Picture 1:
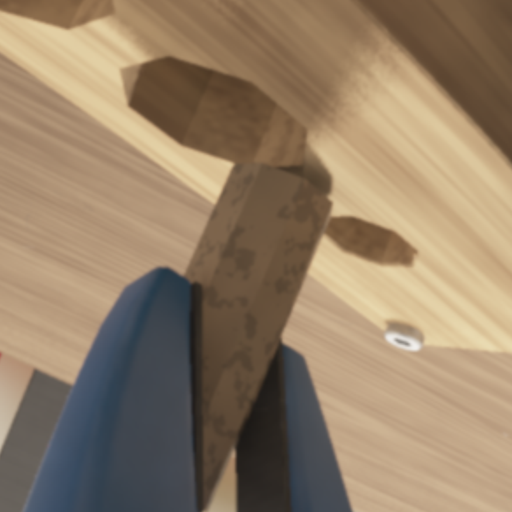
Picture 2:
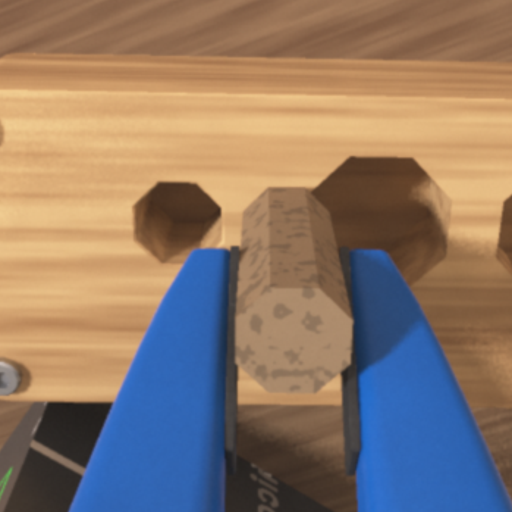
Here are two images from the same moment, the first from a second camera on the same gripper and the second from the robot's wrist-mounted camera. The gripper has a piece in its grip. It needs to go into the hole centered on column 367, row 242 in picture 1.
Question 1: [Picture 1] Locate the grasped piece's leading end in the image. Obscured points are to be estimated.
(282, 191)
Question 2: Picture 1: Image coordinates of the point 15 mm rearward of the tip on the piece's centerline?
(236, 298)
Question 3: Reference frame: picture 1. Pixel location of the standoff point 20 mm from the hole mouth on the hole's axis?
(318, 377)
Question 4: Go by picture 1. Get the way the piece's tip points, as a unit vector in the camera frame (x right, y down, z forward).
[0.39, -0.91, 0.16]
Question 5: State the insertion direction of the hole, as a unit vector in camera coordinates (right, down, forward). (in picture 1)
[0.36, -0.91, 0.19]
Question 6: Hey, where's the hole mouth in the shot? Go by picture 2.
(178, 224)
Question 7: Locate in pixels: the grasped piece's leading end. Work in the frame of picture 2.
(285, 228)
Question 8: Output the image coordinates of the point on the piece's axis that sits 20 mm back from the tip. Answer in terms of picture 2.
(289, 276)
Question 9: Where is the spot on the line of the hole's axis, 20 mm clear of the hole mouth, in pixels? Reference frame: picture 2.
(165, 277)
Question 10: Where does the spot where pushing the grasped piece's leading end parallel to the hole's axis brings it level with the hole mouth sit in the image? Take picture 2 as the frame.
(285, 224)
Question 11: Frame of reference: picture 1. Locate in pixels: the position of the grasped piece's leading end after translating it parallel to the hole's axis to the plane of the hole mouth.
(287, 178)
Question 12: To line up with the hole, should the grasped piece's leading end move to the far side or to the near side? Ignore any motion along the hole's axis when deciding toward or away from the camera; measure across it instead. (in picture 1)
Far side
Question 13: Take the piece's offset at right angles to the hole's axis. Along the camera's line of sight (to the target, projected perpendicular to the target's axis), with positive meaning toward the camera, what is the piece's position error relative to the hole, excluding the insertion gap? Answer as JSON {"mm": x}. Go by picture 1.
{"mm": 10.9}
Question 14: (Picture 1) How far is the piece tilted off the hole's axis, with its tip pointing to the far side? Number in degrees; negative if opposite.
-2
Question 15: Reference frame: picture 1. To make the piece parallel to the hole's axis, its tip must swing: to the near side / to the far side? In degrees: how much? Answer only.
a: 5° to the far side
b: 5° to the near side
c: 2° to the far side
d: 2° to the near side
c
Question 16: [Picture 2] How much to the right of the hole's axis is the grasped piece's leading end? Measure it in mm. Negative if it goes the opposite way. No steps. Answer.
+16.6
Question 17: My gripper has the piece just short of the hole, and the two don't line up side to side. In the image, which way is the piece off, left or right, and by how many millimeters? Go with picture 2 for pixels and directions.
Right, 16.6 mm
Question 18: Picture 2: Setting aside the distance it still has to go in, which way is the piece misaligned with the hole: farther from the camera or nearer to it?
Nearer
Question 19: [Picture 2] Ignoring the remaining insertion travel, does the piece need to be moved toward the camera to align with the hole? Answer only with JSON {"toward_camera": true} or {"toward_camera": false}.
{"toward_camera": false}
